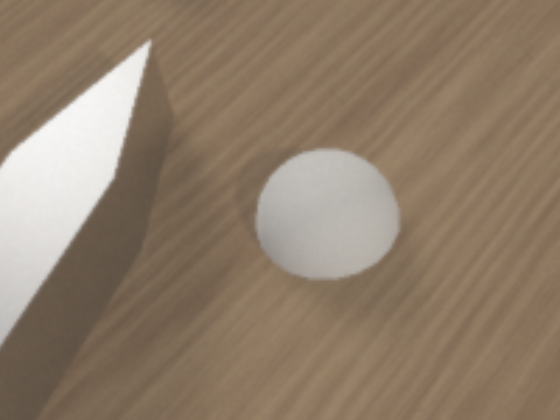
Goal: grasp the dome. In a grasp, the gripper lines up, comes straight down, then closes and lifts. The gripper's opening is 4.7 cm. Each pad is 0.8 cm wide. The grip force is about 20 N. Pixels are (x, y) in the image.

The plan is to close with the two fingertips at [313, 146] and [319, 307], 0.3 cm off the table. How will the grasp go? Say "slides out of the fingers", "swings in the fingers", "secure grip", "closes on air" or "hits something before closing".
secure grip
